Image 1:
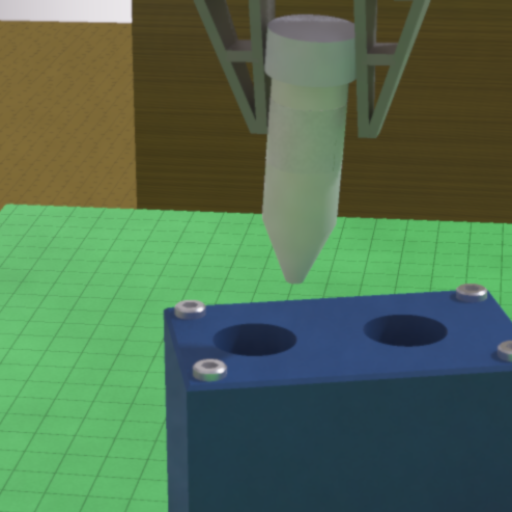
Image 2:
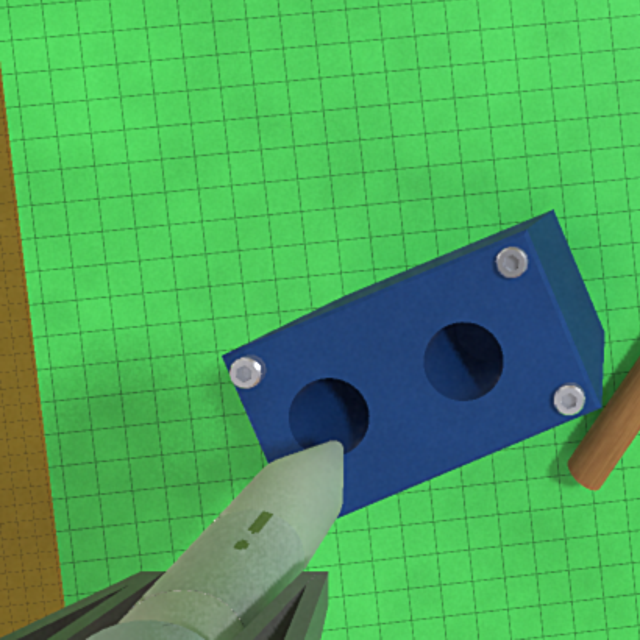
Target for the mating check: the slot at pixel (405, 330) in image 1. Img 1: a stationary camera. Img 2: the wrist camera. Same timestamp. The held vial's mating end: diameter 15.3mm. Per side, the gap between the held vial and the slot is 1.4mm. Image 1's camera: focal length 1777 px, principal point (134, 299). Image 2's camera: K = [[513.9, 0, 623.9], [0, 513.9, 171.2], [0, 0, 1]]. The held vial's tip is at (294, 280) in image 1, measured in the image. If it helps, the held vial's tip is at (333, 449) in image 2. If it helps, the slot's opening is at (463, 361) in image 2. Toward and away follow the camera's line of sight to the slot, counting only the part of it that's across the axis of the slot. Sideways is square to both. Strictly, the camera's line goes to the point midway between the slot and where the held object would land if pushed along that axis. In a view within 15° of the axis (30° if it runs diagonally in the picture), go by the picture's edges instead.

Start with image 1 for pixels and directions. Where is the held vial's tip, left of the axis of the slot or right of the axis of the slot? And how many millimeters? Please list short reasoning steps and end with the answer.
Tip at (294, 280), slot at (405, 330)
Gap along the axis ≈ 14.1 mm
Pushed straight in, it lands at (294, 342)
Its miss has a component of 110.9 px left
Scale that way ≈ 4.7 px/mm
Offset = 110.9 / 4.7 = 23.6 mm
So: 23.6 mm left
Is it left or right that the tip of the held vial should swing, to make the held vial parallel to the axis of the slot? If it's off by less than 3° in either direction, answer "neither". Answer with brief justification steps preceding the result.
Tip at (294, 280)
50 mm back along its center line: (312, 51)
If it were straight, that would be at (295, 46)
The difference has a component of 17.5 px right
At about 5.05 px/mm, that's 17.5 / 5.05 = 3.5 mm
Its back end leans asin(3.5 / 50) = 4° that way, so its tip points left
So: right
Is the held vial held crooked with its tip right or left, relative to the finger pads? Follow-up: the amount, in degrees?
6° left
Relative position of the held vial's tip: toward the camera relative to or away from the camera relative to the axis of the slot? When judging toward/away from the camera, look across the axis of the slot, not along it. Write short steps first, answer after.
Image 1: tip at (294, 280), slot at (405, 330)
Image 2: tip at (333, 449), slot at (463, 361)
Let g be the gap along the axis, d the offset away from image 1's camera, and s the offset to the right in image 1
s ≈ -23.6 mm
In image 1 it looks 9.7 mm out along the axis: 0.92 g + 0.38 d + 0.01 s = 9.7
In image 2 it looks 26.6 mm out along the axis: 0.43 g - 0.61 d - 0.67 s = 26.6
Solving: g = 14.0 mm, d = -7.8 mm
So: toward
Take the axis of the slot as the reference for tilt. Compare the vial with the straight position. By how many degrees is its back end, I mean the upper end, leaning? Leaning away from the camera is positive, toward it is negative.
-4°
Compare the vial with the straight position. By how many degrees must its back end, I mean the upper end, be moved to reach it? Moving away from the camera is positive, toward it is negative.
+4°
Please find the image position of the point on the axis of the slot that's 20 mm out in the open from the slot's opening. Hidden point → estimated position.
(407, 242)
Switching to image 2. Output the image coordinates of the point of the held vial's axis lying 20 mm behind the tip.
(275, 525)
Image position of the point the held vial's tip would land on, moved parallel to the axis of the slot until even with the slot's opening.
(367, 415)
